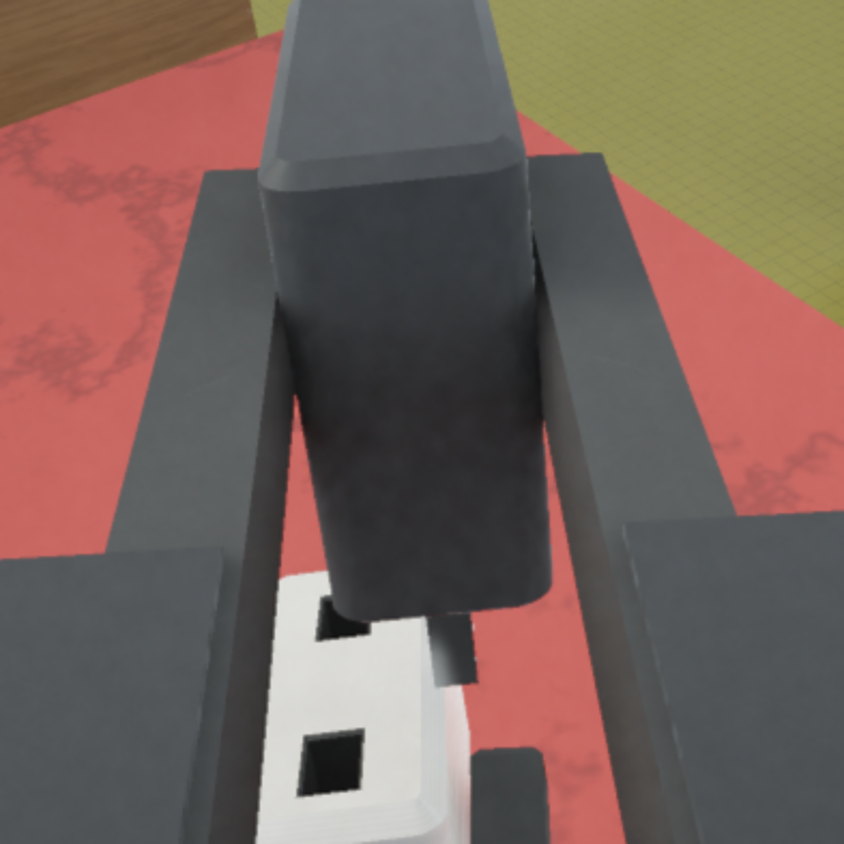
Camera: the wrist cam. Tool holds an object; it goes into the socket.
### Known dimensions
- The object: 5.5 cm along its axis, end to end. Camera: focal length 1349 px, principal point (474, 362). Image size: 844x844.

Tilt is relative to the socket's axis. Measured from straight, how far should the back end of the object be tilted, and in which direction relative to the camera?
6.1°, away from the camera
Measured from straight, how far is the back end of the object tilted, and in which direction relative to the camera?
6.1°, toward the camera
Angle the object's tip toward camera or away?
toward
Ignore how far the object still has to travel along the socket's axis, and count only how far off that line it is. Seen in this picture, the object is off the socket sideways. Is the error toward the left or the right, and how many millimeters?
Toward the right, 12.4 mm
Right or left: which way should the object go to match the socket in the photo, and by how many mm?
Left, 12.4 mm
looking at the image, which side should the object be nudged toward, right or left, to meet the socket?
left
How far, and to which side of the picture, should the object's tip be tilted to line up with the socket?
1.9° to the right
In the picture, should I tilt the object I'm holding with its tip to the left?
No
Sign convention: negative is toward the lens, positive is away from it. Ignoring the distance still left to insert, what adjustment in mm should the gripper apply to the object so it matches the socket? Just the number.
-5.0
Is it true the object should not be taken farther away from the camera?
Yes
